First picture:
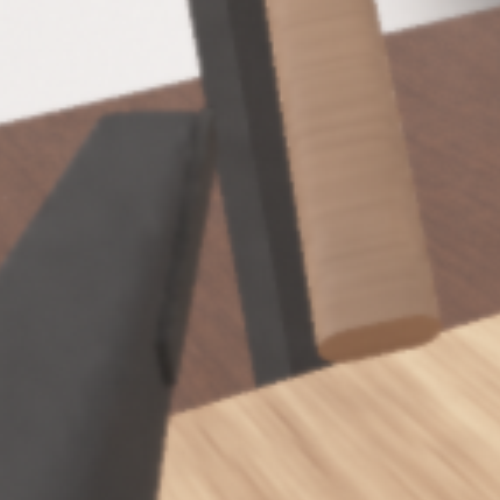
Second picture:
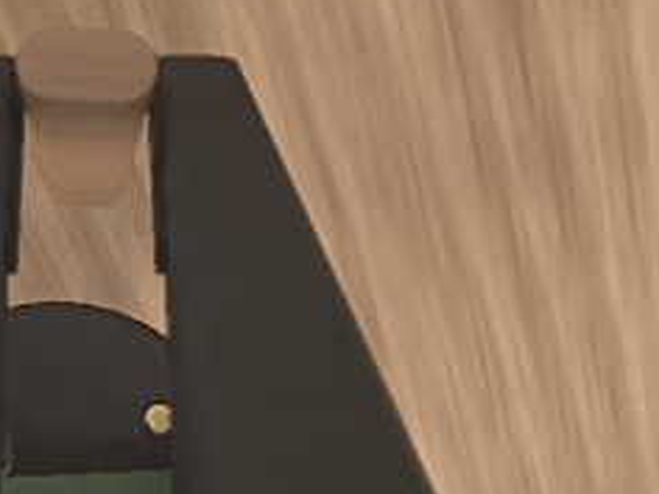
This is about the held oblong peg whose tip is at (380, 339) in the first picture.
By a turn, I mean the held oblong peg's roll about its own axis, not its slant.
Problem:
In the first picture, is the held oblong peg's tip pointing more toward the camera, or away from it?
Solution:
toward
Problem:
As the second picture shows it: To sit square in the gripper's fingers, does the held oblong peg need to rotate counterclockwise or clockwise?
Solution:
counterclockwise
